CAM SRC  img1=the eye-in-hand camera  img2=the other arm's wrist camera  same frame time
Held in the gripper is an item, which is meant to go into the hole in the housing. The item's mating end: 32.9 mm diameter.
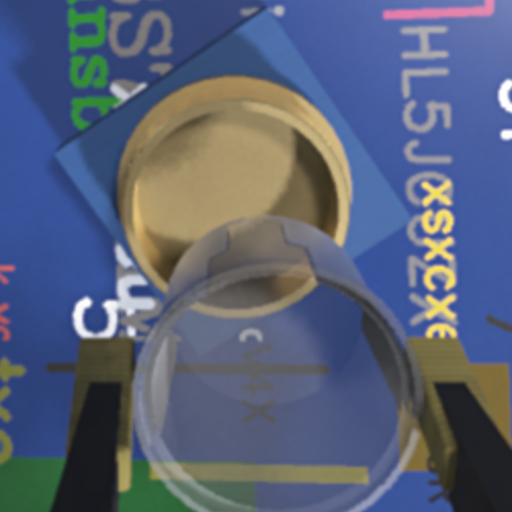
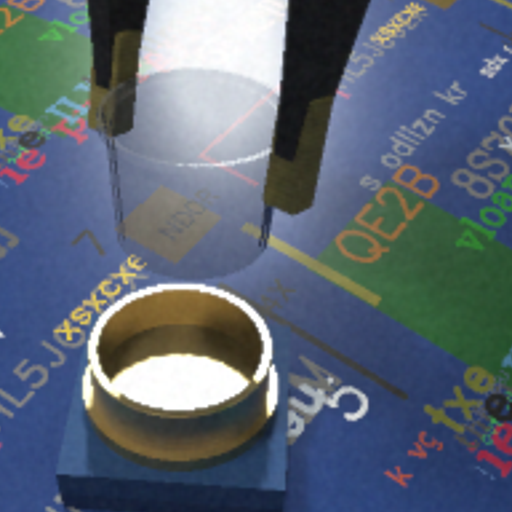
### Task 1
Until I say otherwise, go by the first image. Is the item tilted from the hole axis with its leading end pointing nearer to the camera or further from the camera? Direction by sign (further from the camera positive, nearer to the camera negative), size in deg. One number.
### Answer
-0.9
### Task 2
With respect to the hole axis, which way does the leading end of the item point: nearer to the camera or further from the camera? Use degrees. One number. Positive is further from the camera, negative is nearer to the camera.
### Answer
-0.9
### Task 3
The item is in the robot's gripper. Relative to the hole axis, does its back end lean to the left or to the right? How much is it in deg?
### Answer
0.6° left
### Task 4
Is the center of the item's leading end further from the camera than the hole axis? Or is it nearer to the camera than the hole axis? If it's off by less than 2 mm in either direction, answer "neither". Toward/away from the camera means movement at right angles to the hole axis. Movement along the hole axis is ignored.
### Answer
further
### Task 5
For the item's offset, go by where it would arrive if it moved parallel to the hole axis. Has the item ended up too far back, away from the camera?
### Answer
Yes
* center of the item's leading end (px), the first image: (265, 312)
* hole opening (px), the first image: (235, 210)
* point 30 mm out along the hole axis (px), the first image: (241, 265)
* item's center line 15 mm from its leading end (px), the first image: (270, 353)
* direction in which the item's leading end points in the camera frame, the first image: [0.05, -0.16, 0.99]
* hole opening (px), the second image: (180, 345)
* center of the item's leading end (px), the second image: (192, 230)
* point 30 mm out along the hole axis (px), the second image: (179, 243)
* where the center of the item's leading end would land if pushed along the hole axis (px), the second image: (192, 314)
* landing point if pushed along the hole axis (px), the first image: (257, 260)
